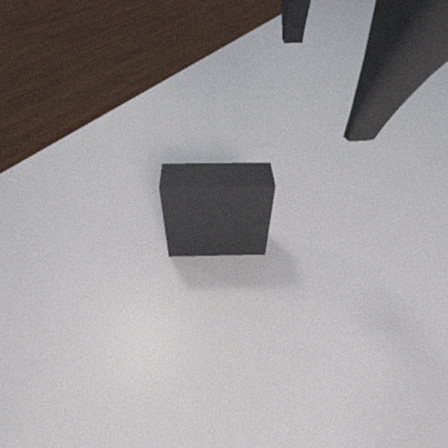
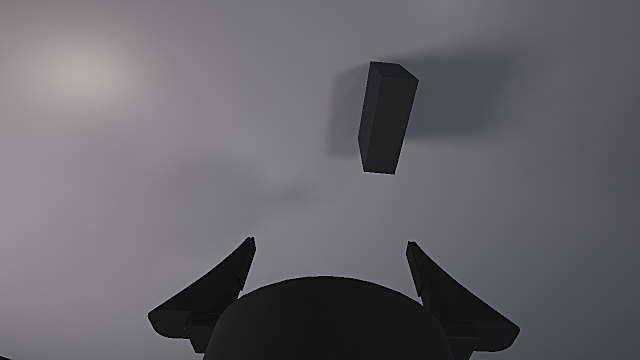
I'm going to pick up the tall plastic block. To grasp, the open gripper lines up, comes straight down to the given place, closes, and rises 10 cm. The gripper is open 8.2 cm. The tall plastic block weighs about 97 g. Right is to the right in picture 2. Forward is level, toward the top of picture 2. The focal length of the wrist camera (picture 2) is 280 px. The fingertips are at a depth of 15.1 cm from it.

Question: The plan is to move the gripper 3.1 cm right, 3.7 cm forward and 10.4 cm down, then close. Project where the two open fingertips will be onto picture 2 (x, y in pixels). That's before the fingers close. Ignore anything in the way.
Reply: (319, 117) and (424, 117)

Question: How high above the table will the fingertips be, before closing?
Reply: 3.7 cm

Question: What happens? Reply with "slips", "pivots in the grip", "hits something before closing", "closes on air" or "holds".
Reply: holds

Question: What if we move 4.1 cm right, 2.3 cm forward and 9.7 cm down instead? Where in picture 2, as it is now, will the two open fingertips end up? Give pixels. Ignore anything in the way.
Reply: (331, 136) and (436, 137)

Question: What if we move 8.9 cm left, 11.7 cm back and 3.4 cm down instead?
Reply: (180, 311) and (273, 314)

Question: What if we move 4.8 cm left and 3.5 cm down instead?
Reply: (197, 202) and (320, 205)

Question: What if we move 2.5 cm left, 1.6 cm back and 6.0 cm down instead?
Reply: (244, 202) and (352, 205)
